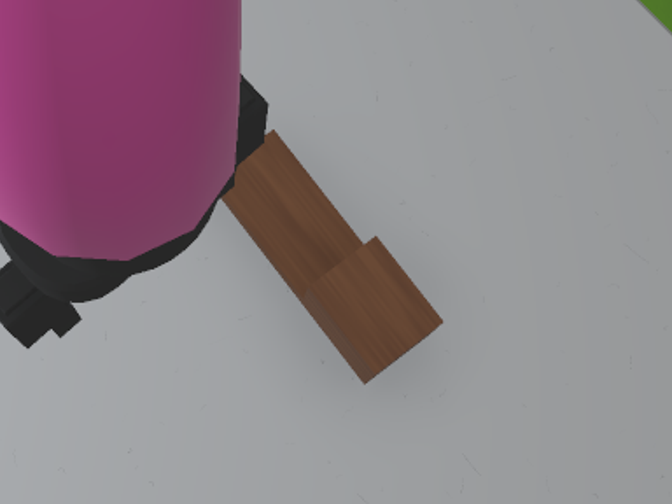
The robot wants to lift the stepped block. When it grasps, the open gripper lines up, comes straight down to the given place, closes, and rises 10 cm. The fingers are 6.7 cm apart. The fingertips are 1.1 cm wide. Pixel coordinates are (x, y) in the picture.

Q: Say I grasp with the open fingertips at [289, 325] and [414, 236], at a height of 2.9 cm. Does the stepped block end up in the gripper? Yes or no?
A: Yes
